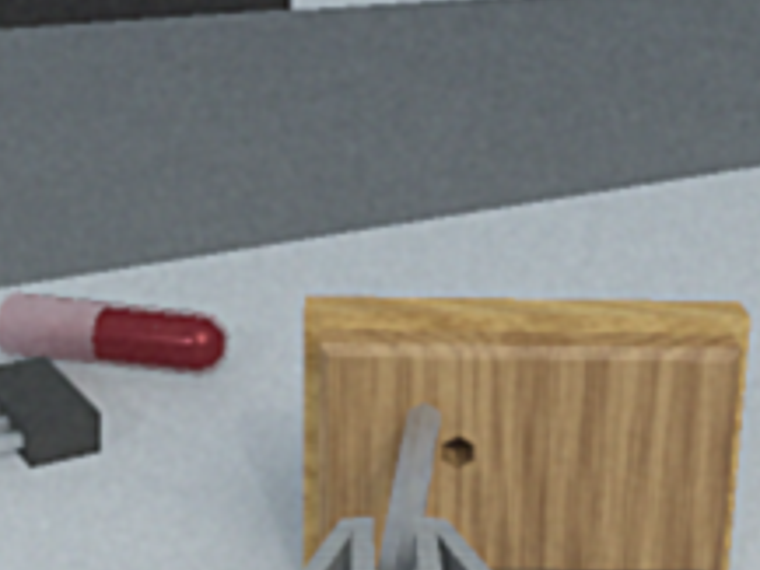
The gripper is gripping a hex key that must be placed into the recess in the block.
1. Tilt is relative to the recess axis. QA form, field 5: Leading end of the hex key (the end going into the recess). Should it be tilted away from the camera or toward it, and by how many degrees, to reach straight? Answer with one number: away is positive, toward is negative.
3°

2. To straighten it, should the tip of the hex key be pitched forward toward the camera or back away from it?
The tip should be pitched back away from the camera.

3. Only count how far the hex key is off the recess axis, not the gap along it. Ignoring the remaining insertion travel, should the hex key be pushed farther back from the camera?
Yes.

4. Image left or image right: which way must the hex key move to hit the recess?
Image right

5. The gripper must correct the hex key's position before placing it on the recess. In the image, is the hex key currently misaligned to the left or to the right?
To the left

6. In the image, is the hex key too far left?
Yes

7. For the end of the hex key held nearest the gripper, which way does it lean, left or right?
left

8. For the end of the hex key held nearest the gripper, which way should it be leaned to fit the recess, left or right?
right
